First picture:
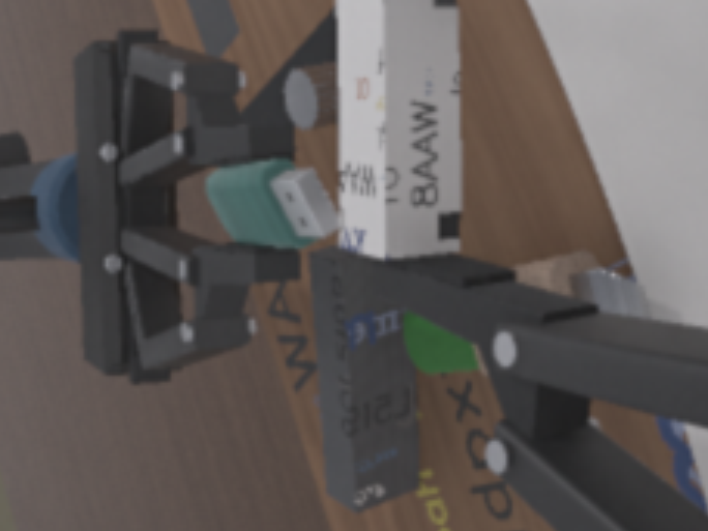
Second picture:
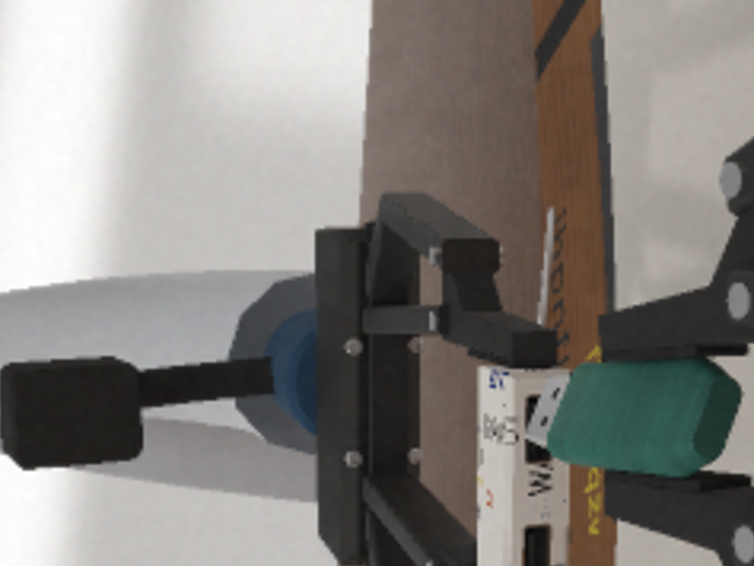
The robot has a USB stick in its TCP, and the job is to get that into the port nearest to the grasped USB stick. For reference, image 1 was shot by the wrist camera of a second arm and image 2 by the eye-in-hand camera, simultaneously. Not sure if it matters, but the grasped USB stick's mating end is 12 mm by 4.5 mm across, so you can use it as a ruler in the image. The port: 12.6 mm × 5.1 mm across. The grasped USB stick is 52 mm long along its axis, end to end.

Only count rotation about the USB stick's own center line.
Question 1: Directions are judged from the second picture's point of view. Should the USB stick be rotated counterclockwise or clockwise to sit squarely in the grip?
Counterclockwise
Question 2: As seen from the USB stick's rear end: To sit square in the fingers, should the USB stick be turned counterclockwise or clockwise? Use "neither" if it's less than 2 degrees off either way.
Counterclockwise
